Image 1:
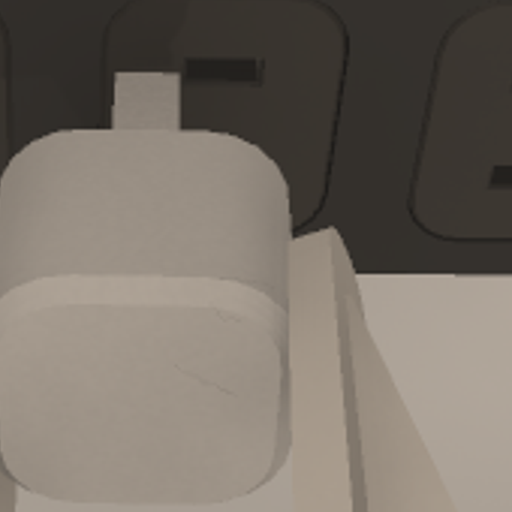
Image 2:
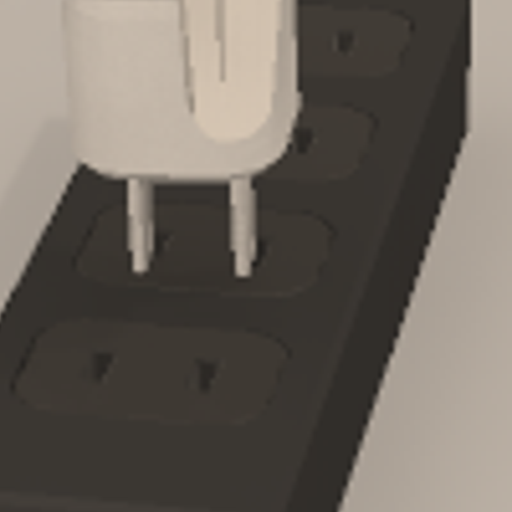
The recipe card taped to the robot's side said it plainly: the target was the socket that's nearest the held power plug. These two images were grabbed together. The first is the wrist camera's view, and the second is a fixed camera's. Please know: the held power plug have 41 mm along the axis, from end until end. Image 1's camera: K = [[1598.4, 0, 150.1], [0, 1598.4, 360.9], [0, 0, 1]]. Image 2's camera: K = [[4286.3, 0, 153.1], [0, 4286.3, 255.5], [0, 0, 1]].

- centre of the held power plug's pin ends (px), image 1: (147, 130)
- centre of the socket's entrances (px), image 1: (218, 123)
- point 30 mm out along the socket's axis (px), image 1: (238, 322)
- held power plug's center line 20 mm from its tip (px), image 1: (142, 252)
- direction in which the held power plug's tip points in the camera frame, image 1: [0.02, -0.67, 0.74]
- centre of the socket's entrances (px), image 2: (205, 246)
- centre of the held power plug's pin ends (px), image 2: (194, 263)
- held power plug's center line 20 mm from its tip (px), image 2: (185, 118)
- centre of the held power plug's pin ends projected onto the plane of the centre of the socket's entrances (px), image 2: (194, 272)
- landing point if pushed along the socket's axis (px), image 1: (146, 123)
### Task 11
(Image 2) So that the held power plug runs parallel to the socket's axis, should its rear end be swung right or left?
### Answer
right
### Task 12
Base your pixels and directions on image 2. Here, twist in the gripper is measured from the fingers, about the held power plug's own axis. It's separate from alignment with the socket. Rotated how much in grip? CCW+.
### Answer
-24°
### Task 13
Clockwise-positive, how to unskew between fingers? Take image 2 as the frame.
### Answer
-24°
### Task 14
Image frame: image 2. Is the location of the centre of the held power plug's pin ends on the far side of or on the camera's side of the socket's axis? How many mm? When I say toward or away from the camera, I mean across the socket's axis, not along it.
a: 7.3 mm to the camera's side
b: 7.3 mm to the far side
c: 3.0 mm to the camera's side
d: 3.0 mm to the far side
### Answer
a
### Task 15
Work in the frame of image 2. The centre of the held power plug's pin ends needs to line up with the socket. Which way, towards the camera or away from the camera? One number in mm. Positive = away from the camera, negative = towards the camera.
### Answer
7.3
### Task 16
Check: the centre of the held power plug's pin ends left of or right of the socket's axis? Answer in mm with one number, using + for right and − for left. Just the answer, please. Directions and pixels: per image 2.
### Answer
-1.3
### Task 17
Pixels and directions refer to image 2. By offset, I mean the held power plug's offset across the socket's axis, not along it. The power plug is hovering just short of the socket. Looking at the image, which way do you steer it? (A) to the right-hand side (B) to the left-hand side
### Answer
A
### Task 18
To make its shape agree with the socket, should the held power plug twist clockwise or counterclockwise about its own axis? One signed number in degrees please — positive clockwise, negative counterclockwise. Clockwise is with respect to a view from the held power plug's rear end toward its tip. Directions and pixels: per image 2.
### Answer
2
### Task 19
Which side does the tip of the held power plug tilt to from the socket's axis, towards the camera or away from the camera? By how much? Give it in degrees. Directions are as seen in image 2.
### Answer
2 deg away
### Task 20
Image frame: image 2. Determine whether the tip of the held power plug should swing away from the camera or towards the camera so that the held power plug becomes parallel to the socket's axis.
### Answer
towards
